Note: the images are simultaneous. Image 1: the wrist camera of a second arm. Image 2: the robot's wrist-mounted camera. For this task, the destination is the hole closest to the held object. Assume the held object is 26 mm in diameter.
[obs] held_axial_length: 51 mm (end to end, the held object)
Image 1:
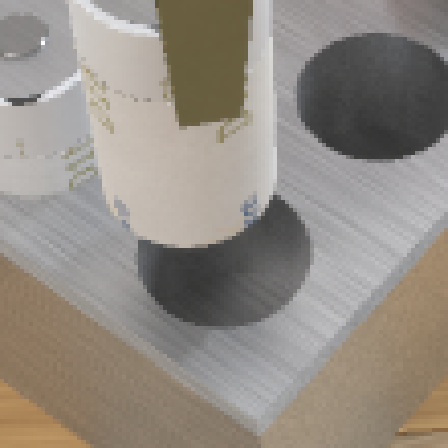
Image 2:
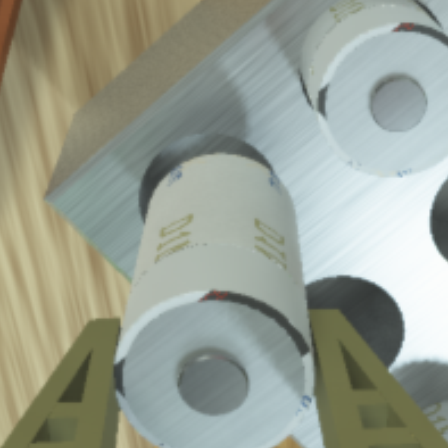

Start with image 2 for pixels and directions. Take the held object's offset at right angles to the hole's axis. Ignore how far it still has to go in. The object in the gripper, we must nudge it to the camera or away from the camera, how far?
Away from the camera, 4 mm.
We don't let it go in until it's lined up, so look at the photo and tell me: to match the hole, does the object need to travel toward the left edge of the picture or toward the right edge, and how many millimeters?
Toward the left edge, 2 mm
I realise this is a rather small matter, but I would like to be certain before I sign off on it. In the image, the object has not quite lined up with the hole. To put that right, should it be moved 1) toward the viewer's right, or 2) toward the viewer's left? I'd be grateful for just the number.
2
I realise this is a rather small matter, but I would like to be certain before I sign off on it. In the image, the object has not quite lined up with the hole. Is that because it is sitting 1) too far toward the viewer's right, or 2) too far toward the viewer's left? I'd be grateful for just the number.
1
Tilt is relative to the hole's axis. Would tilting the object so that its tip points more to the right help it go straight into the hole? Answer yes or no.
no
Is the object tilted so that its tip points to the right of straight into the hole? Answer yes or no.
yes
